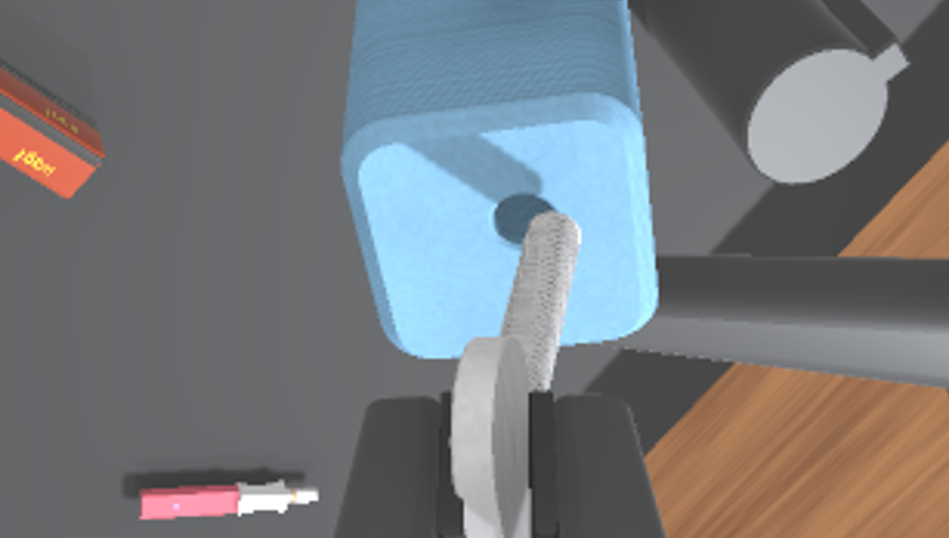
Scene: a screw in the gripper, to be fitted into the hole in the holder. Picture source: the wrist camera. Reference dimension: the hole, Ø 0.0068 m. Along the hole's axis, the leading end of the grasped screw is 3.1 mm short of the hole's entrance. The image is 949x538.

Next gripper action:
Swing the screw's tail end 10° right and 3° farther from the camera, pivoting on its leading end. Move the screw 3.2 mm left and 0.7 mm farther from the camera. Then push it straight in.

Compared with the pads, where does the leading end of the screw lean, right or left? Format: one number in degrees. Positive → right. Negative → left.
10

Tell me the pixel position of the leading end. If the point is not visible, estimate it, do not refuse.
[554, 233]

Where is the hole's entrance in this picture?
[524, 222]

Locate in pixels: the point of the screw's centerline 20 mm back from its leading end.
[525, 353]

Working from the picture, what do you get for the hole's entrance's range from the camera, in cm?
17.3 cm

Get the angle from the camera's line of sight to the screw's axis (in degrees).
36

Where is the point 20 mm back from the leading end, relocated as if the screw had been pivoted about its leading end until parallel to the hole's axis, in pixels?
[561, 362]

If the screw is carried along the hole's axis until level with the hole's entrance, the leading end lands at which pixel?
[553, 215]

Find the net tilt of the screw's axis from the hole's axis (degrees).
10

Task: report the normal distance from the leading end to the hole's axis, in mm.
3.3
